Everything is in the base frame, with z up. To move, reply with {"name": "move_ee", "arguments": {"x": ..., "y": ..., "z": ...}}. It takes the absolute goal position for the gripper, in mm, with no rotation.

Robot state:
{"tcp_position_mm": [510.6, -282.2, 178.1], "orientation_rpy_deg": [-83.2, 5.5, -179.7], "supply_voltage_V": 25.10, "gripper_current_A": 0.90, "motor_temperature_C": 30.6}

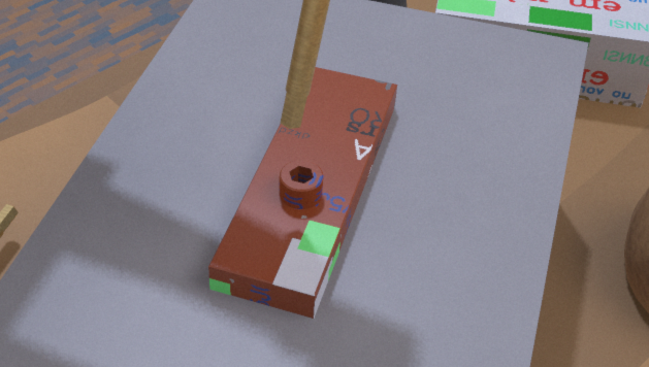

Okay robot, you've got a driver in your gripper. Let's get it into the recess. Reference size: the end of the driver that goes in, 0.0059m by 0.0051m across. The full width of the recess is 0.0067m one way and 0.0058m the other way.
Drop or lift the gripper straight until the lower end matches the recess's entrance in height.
{"name": "move_ee", "arguments": {"x": 510.6, "y": -282.2, "z": 158.9}}

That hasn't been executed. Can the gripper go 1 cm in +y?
{"name": "move_ee", "arguments": {"x": 510.6, "y": -272.2, "z": 178.1}}
